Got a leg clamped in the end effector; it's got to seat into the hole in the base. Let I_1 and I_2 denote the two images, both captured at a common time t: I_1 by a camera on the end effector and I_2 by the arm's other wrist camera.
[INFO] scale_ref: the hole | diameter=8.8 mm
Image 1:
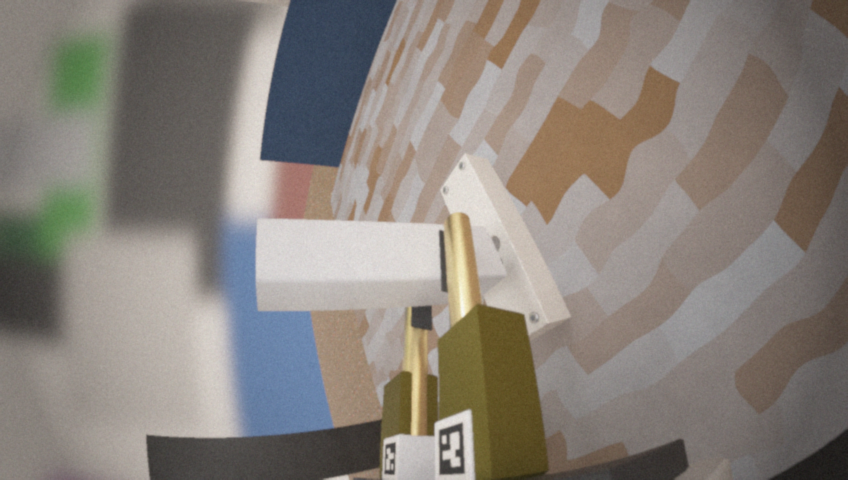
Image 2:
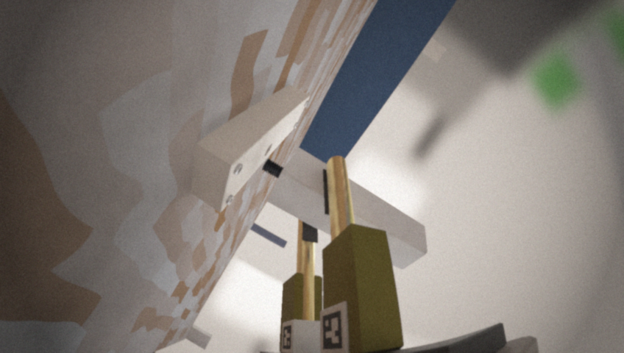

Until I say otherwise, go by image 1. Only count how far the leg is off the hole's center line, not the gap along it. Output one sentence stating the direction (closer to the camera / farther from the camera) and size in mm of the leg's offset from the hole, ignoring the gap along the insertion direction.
The leg is 7.1 mm closer to the camera.
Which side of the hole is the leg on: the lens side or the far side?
the lens side
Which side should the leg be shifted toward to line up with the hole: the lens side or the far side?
the far side
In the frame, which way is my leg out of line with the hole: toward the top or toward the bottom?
bottom
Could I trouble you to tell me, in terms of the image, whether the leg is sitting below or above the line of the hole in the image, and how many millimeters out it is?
Below, 9.7 mm
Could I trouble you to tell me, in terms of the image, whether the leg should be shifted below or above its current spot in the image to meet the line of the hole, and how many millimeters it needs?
Above, 9.7 mm
